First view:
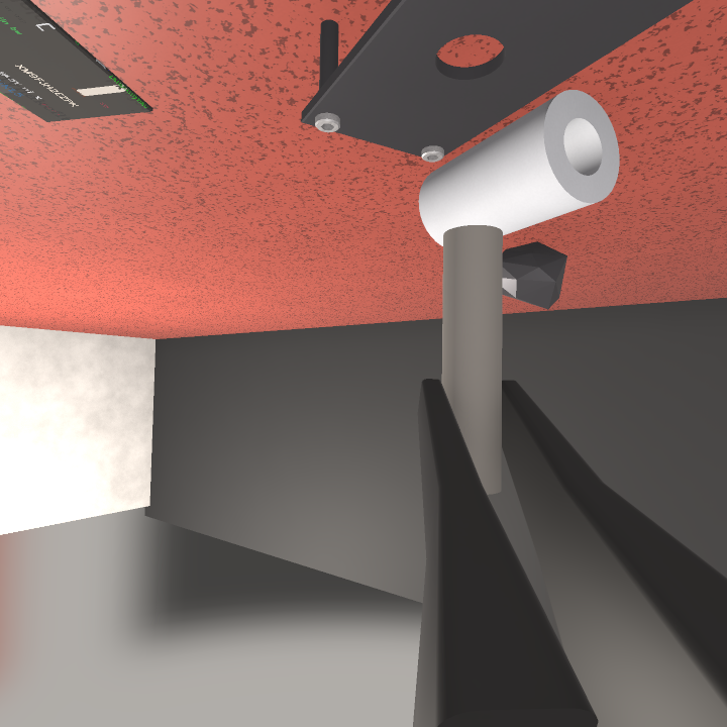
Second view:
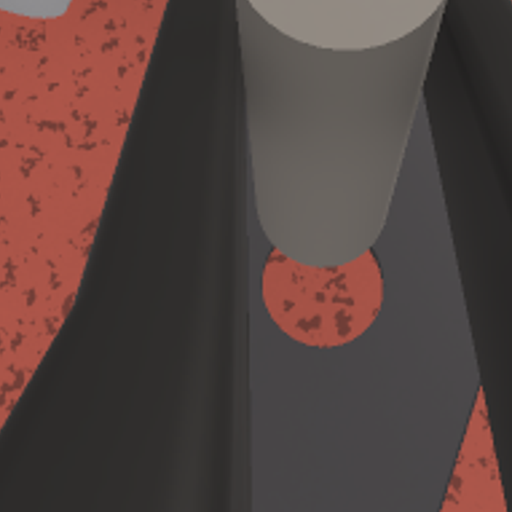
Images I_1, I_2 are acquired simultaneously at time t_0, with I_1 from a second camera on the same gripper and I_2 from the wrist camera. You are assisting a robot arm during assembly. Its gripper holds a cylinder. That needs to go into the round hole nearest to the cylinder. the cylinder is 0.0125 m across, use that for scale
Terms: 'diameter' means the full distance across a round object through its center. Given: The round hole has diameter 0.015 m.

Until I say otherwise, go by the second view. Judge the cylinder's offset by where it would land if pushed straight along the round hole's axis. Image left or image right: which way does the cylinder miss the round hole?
Image left
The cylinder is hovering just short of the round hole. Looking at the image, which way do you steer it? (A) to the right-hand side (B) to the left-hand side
A
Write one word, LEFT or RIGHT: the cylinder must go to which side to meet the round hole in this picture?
RIGHT
